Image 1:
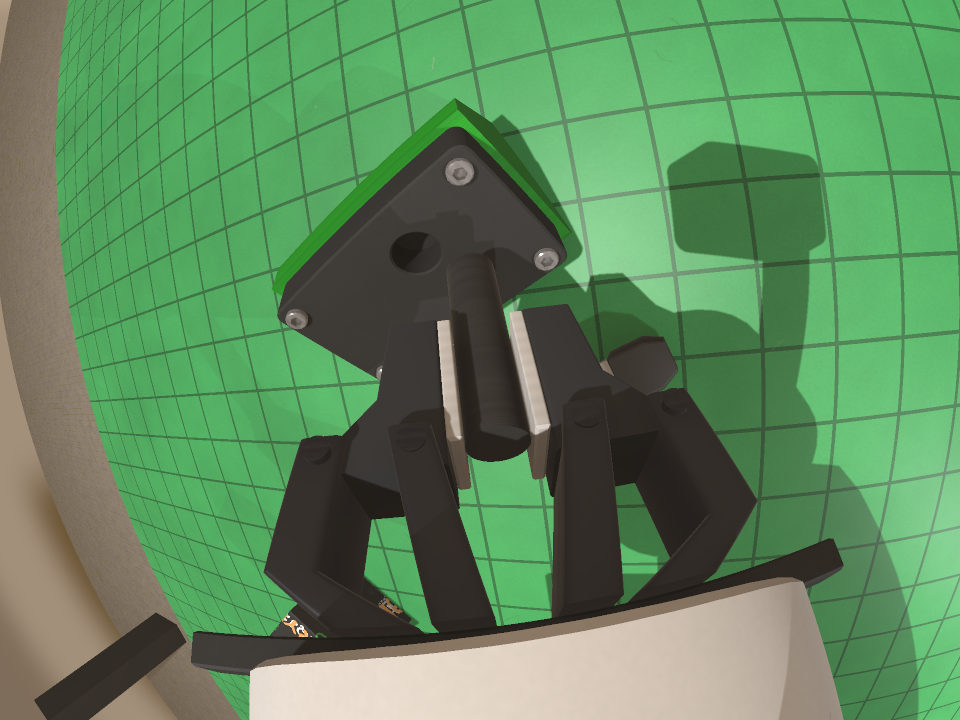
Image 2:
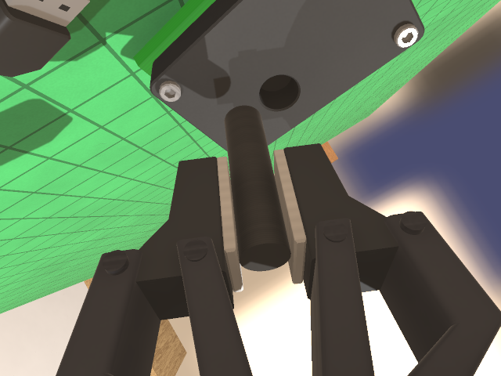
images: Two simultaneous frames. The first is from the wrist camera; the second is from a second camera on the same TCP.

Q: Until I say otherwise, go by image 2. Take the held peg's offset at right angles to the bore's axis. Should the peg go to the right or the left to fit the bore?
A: It should go to the right.
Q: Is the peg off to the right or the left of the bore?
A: It's off to the left.
